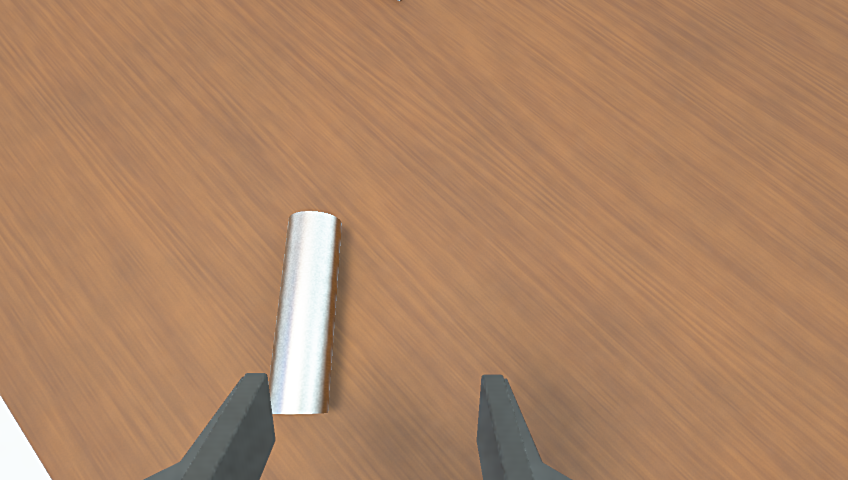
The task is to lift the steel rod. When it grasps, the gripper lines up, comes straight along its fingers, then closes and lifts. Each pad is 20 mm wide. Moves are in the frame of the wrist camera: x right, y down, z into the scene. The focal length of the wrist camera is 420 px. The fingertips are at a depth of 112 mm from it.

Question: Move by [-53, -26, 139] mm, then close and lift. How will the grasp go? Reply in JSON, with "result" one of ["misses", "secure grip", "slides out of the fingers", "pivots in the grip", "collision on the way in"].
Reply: {"result": "secure grip"}
